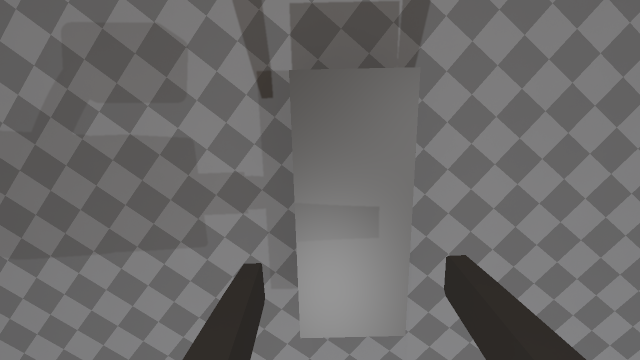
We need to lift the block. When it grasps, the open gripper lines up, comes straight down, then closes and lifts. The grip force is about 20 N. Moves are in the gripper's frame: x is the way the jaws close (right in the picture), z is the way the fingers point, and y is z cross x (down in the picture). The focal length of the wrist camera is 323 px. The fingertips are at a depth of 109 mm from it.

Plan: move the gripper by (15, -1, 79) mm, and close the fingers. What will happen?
A finger hits the block on the way in.

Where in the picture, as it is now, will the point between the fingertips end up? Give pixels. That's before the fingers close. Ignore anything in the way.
(365, 198)

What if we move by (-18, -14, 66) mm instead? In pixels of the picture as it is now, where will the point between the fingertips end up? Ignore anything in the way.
(305, 186)

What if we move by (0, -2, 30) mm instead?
(346, 234)

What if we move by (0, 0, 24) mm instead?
(347, 244)

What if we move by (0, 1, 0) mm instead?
(354, 280)

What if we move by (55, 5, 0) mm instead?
(515, 284)

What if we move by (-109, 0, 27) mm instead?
(86, 251)
